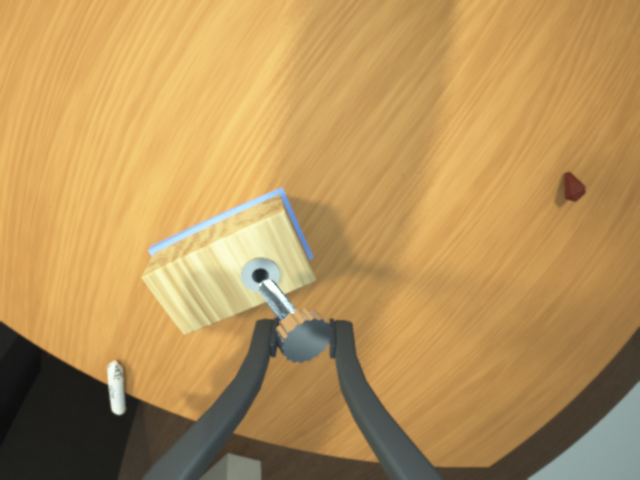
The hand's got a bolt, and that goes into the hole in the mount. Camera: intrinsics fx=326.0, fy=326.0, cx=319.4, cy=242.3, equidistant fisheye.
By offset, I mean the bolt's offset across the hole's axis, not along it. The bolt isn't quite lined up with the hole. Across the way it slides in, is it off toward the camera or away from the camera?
toward

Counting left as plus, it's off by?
-3 mm

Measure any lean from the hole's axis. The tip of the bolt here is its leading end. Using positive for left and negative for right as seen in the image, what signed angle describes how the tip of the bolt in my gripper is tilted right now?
17°

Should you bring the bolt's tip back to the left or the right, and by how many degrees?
The right, 17°
